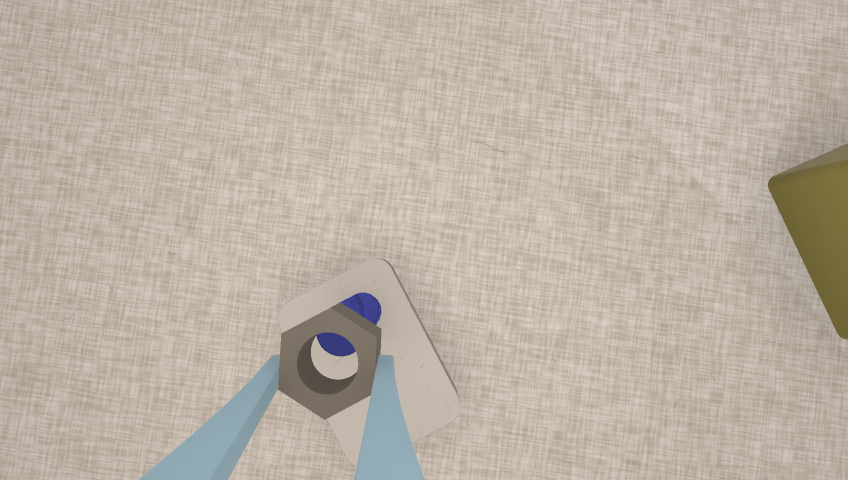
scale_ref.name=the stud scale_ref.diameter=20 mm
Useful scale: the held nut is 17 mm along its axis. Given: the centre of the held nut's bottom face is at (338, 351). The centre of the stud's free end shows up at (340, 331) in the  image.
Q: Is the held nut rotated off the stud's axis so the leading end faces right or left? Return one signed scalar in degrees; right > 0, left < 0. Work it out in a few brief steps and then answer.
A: Leading end at (338, 351)
10 mm back along its center line: (332, 358)
If it were straight, that would be at (332, 358)
The difference has a component of 0.2 px left
At about 2.85 px/mm, that's 0.2 / 2.85 = 0.1 mm
Its back end leans asin(0.1 / 10) = 1° that way, so its leading end points right
Answer: 1
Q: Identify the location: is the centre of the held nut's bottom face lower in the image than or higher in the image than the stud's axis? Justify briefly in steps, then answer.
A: Leading end at (338, 351), stud at (340, 331)
Gap along the axis ≈ 1.5 mm
Pushed straight on, it lands at (338, 350)
Its miss has a component of 19.6 px down in the image
Scale that way ≈ 2.65 px/mm
Offset = 19.6 / 2.65 = 7.4 mm
Answer: Lower
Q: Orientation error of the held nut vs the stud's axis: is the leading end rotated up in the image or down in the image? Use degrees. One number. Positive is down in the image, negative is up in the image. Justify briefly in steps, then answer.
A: Leading end at (338, 351)
10 mm back along its center line: (332, 358)
If it were straight, that would be at (332, 358)
The difference has a component of 0.1 px up in the image
At about 2.88 px/mm, that's 0.1 / 2.88 = 0.0 mm
Its back end leans asin(0.0 / 10) = 0° that way
Answer: 0
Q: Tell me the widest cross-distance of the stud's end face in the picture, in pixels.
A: 48 px
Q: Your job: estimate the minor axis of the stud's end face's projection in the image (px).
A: 47 px
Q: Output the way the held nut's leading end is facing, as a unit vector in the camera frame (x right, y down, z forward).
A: [0.00, 0.05, 1.00]
